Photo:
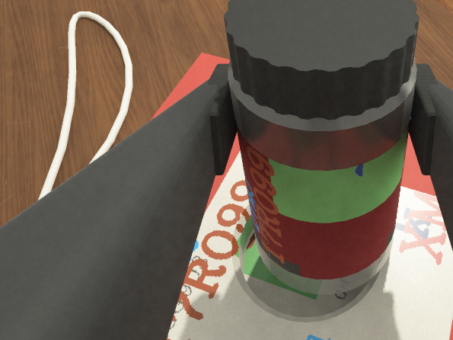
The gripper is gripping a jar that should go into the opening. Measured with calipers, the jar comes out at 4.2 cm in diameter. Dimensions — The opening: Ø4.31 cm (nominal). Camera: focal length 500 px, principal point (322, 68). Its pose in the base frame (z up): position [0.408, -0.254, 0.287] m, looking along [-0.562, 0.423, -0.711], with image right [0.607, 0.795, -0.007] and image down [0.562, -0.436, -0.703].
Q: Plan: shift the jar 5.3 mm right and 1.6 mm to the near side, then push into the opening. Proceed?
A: No. That move goes the wrong way. Swing the jar's top 6° to the near side, pivoting on its lower end. Move the jar 5.3 mm left and 1.6 mm to the near side. Then guide it straight in.
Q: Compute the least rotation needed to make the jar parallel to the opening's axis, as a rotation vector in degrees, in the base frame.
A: [3, 5, 0]
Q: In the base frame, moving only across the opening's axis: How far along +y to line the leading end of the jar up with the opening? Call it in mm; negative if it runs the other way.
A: -5.2
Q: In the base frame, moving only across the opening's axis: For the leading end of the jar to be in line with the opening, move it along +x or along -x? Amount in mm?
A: -x, 1.7 mm
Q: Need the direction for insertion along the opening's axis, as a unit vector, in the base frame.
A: [0.00, 0.00, -1.00]
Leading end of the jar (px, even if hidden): (324, 230)
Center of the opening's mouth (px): (307, 241)
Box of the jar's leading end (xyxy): [263, 181, 386, 290]
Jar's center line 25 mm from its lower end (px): (323, 179)
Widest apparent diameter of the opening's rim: 140 px
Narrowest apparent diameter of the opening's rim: 132 px
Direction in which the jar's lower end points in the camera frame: [0.01, 0.77, 0.63]
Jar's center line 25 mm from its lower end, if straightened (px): (324, 187)
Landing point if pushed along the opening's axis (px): (324, 235)
